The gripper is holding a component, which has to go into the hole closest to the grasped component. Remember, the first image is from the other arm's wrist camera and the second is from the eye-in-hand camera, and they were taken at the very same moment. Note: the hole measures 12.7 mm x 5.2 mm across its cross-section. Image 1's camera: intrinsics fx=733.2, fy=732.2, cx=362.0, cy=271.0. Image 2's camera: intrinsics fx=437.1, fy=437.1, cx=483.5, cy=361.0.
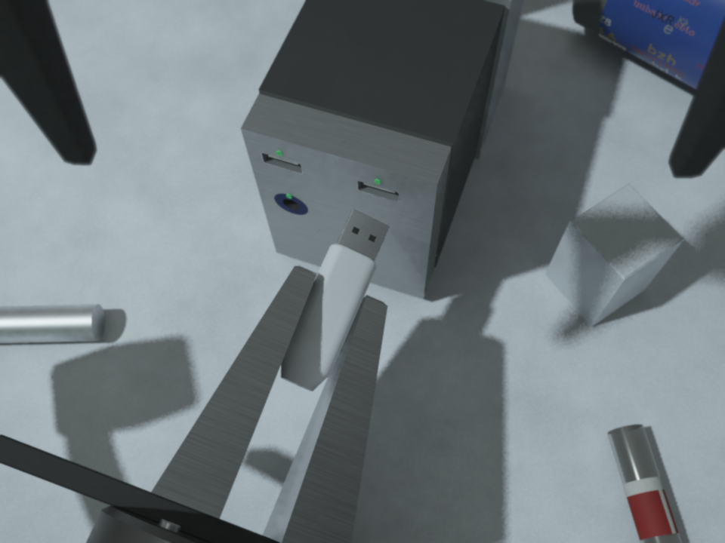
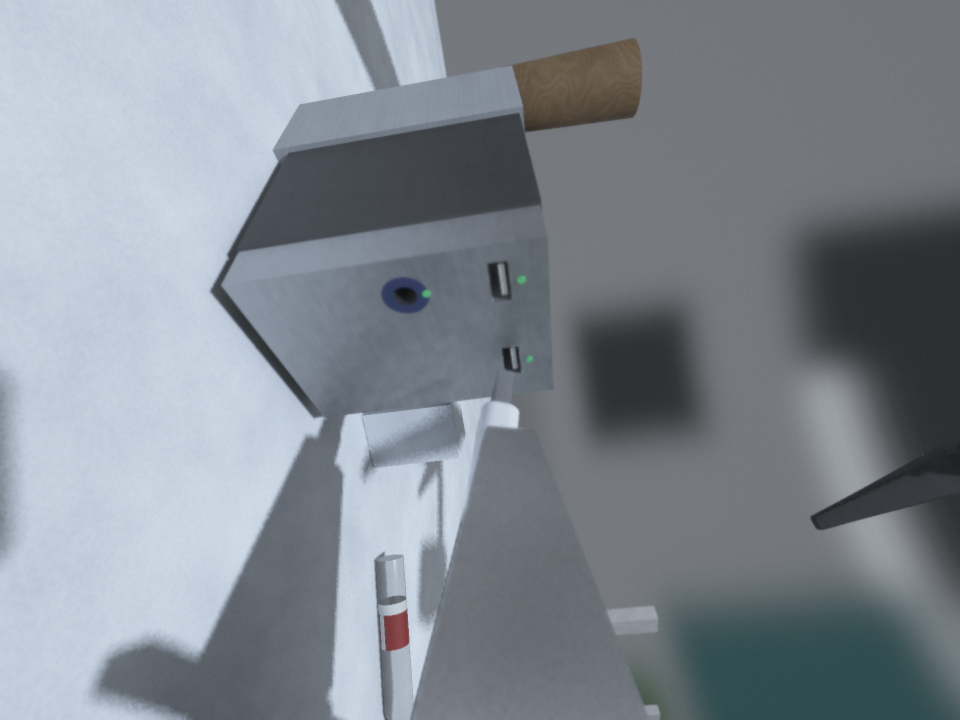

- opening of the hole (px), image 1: [378, 191]
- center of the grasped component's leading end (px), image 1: [370, 219]
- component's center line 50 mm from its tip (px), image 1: [300, 376]
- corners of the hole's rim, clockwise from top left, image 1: [357, 180], [398, 192], [398, 201], [358, 189]
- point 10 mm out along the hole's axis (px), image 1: [366, 219]
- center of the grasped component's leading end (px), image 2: [502, 383]
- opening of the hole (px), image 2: [511, 360]
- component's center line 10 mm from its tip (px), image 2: [498, 411]
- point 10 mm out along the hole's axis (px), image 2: [514, 387]
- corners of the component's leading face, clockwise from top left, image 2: [498, 368], [514, 371], [506, 397], [491, 394]
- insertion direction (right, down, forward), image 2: [-0.05, -0.76, 0.65]
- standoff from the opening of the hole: 8 mm
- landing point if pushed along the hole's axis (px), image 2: [500, 362]
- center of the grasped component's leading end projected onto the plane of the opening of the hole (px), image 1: [378, 197]
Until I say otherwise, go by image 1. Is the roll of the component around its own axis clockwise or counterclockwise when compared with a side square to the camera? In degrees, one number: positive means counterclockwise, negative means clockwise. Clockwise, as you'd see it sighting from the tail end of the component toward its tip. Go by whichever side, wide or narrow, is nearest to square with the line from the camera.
-5
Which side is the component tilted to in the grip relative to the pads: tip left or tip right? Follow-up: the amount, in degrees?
right, 2°
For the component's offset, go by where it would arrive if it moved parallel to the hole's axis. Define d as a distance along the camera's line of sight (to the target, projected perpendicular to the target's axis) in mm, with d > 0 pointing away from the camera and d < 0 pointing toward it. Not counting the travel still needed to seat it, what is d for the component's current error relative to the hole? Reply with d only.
3
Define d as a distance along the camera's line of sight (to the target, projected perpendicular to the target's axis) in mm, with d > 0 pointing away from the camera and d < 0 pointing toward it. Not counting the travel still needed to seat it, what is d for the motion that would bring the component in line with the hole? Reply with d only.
-3
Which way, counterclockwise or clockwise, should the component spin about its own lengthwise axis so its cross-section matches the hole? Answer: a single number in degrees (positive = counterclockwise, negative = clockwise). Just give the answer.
+17
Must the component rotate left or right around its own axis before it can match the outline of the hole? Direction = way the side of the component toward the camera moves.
left
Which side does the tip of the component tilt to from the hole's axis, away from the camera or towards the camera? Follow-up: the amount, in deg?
towards, 10°
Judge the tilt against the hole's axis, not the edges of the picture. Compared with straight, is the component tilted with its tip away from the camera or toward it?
It's tilted with its tip toward the camera.
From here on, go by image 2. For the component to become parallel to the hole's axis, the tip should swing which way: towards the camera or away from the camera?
towards
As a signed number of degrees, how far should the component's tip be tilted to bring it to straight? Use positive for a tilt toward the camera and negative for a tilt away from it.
+3°
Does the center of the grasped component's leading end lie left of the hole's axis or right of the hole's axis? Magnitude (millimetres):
left, 3 mm
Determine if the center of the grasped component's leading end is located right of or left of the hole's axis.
left
